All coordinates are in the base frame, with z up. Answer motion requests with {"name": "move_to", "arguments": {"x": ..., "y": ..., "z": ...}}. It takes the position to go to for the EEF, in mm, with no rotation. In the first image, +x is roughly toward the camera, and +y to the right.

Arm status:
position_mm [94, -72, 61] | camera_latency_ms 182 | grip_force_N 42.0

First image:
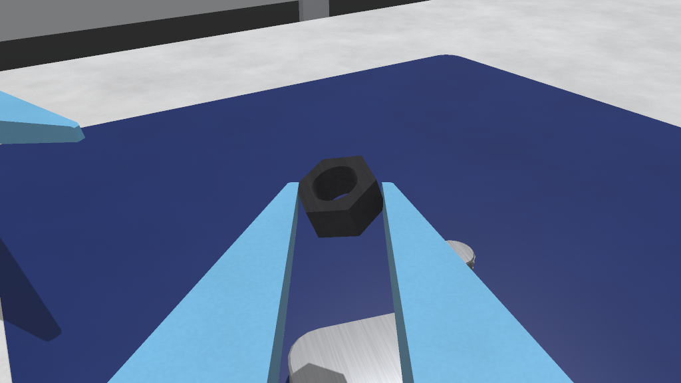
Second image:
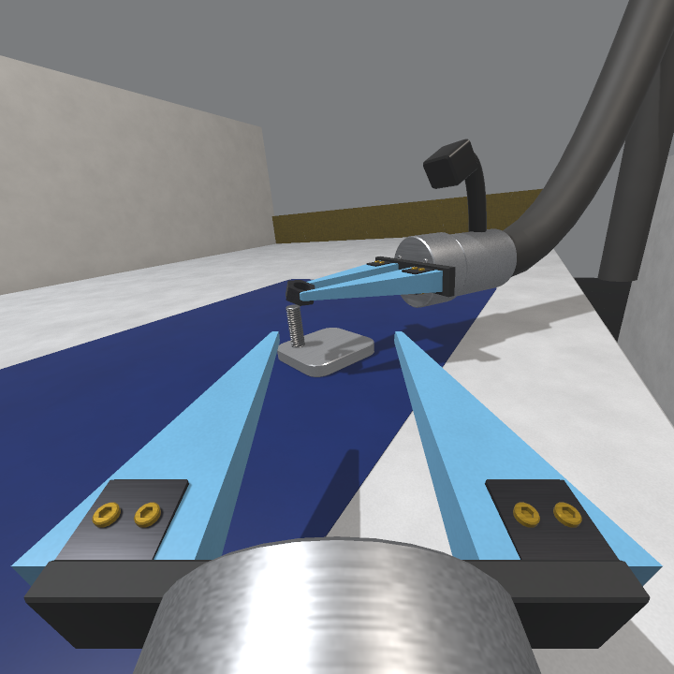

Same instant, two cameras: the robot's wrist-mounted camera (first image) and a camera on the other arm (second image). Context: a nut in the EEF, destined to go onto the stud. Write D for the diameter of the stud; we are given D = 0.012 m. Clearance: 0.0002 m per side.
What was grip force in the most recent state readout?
42.0 N
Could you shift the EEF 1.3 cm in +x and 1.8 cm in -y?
{"name": "move_to", "arguments": {"x": 107, "y": -90, "z": 61}}
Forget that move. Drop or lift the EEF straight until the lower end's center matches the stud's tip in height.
{"name": "move_to", "arguments": {"x": 94, "y": -72, "z": 49}}
